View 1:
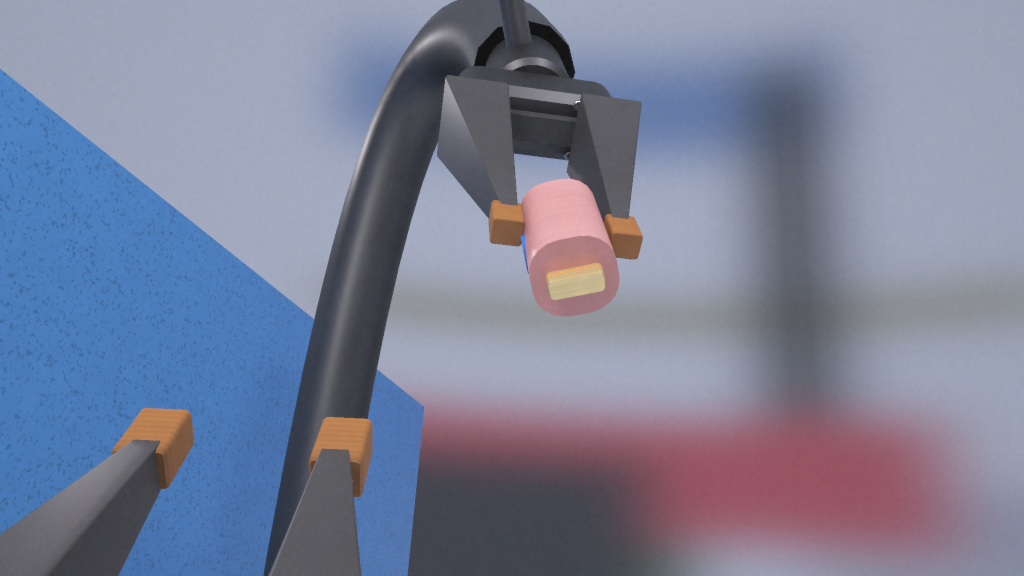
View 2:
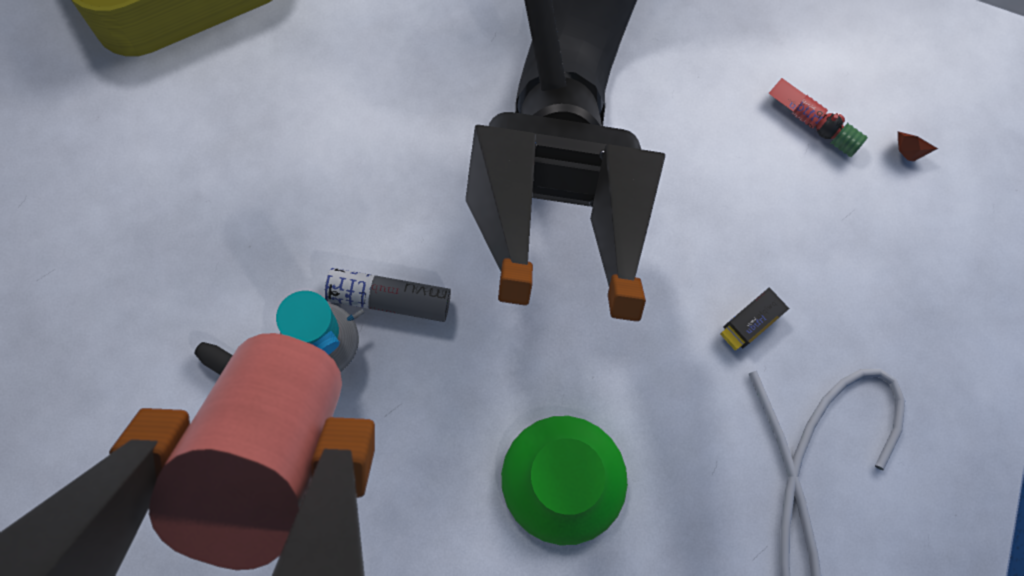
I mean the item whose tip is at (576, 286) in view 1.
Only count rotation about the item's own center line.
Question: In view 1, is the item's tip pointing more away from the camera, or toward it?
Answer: toward

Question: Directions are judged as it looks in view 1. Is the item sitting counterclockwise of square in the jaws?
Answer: yes

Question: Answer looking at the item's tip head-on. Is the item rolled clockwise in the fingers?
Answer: no

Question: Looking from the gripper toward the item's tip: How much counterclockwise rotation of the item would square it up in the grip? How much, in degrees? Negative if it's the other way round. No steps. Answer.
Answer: 20

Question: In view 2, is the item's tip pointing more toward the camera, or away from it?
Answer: away

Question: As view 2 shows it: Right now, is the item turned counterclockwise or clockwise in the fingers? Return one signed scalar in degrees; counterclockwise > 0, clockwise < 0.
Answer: -20
